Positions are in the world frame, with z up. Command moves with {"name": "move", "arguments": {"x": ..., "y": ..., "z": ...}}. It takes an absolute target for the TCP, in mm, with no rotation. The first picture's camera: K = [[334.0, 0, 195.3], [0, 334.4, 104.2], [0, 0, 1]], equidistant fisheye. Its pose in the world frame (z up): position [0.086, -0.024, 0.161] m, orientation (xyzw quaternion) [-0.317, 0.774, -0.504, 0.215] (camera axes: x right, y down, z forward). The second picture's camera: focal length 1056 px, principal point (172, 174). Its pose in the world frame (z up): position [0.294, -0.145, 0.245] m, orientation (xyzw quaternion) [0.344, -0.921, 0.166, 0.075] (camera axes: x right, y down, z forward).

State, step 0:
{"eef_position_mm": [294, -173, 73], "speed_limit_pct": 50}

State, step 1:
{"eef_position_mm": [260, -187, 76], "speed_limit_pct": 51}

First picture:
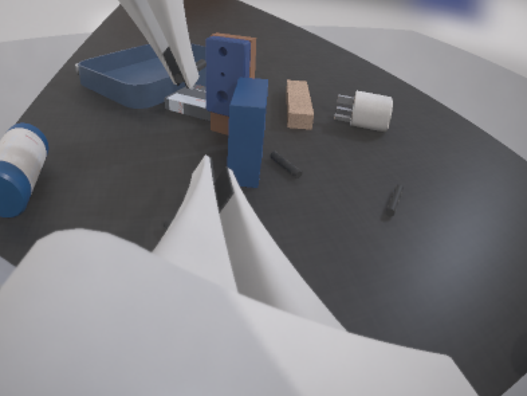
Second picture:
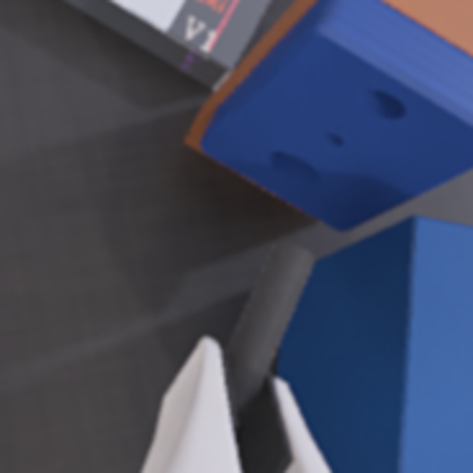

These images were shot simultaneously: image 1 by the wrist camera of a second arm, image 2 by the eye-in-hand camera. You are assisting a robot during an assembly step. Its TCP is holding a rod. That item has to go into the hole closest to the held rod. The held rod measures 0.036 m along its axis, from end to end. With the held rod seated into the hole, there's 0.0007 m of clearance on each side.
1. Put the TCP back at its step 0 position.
{"name": "move", "arguments": {"x": 294, "y": -173, "z": 73}}
